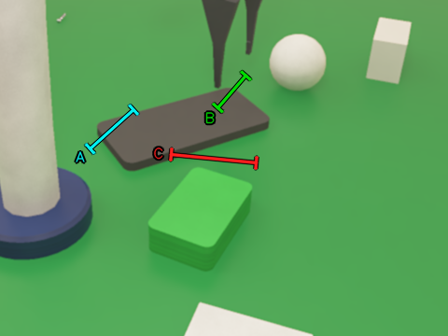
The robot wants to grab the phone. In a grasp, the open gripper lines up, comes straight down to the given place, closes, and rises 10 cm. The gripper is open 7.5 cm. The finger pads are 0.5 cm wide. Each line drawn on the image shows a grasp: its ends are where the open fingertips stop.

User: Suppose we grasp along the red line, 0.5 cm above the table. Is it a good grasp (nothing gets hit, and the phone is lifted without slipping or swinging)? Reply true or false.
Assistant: false
